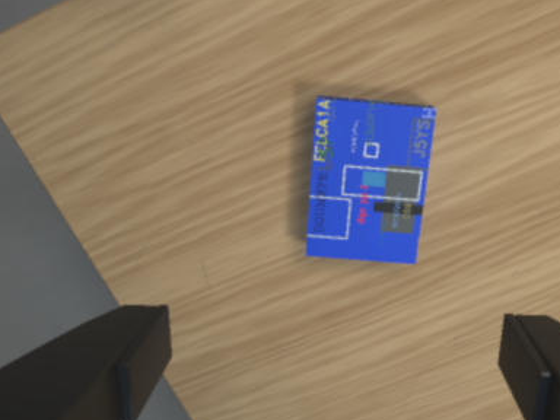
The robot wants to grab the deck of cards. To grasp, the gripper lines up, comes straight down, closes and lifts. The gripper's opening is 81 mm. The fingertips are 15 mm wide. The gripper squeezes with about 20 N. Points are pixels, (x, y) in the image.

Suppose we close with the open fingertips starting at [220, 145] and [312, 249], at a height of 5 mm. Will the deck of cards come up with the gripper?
No
